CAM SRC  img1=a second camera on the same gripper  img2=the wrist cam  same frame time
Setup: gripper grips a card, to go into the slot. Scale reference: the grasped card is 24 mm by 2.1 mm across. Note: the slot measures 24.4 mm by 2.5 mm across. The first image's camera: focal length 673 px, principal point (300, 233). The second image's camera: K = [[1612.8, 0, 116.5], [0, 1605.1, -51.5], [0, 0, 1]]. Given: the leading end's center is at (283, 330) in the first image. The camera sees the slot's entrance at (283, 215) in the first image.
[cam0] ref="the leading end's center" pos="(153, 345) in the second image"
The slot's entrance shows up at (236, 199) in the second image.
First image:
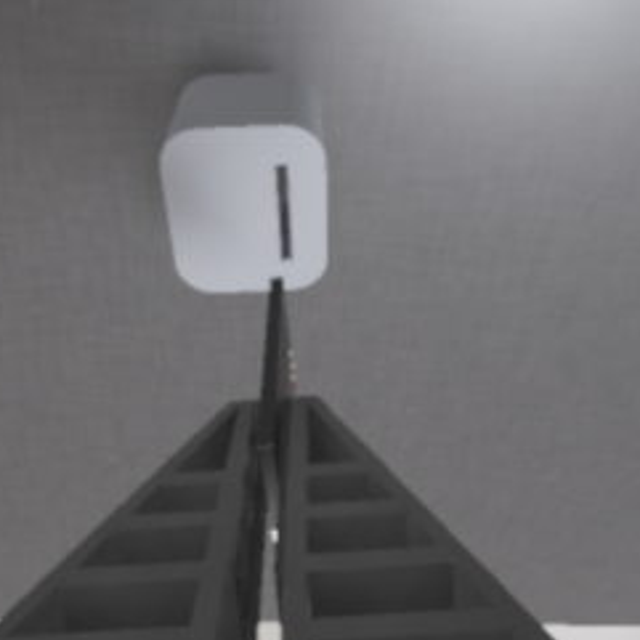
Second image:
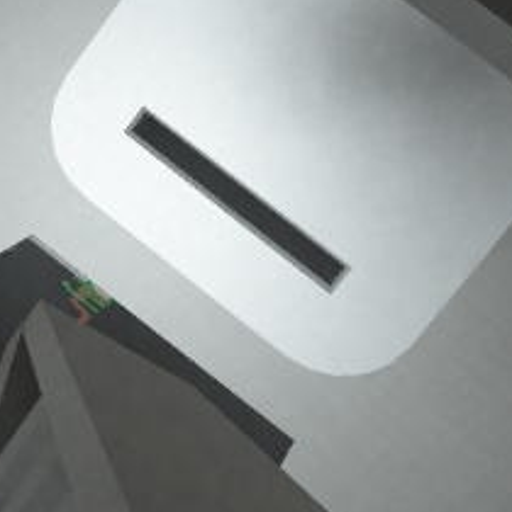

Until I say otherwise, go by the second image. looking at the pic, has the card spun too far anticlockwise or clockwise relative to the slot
anticlockwise

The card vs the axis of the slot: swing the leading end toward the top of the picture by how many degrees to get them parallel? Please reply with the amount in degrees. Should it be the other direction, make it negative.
+4

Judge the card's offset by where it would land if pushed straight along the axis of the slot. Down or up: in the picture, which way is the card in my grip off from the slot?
down

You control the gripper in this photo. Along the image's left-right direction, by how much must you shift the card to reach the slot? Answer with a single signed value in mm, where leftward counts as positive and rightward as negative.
+1 mm

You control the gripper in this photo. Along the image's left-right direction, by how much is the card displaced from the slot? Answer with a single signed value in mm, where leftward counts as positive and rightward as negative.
-1 mm
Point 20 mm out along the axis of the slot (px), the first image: (283, 268)
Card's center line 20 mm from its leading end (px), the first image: (277, 427)
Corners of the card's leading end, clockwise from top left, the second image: (32, 233), (295, 439), (278, 462), (17, 255)
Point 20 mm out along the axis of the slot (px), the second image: (192, 255)
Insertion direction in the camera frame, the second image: [0.26, -0.09, 0.96]
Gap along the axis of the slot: 40 mm
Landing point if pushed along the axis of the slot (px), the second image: (250, 208)
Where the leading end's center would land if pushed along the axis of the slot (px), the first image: (282, 209)

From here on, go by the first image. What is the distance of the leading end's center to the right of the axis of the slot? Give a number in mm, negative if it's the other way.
0
